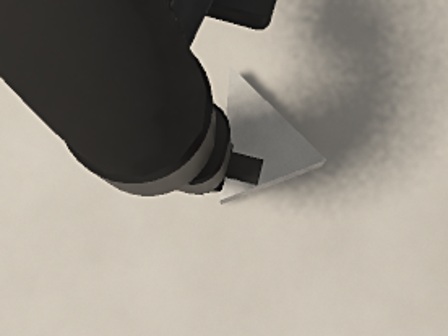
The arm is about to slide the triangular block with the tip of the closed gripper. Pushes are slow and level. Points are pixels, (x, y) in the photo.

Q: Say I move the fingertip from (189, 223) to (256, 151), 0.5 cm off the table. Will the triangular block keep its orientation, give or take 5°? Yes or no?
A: No
